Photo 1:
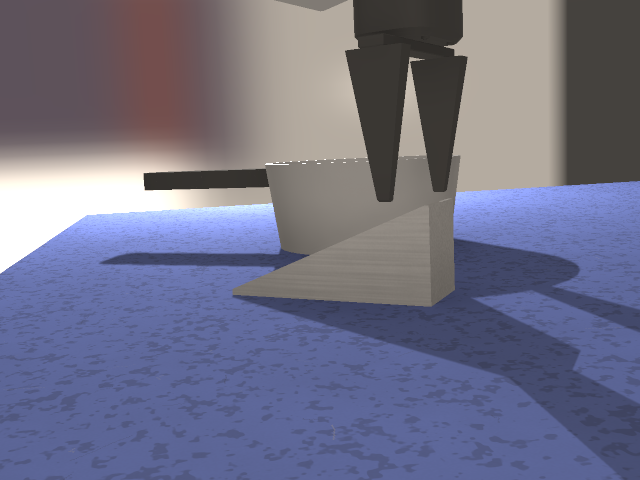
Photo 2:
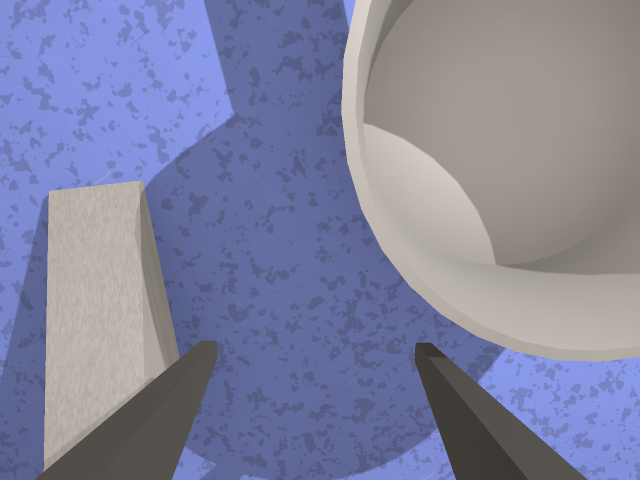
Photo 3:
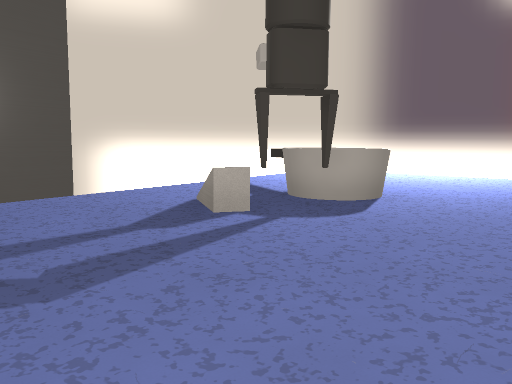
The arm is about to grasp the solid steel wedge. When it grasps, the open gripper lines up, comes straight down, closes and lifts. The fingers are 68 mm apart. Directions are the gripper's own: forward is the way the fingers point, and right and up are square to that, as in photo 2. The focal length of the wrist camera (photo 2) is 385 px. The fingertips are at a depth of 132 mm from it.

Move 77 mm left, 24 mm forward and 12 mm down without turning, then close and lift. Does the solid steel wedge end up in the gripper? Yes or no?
Yes

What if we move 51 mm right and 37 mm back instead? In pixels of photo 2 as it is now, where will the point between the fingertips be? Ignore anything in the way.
(520, 423)

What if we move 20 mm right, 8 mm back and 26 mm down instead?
(375, 433)

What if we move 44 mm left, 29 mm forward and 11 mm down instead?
(212, 339)
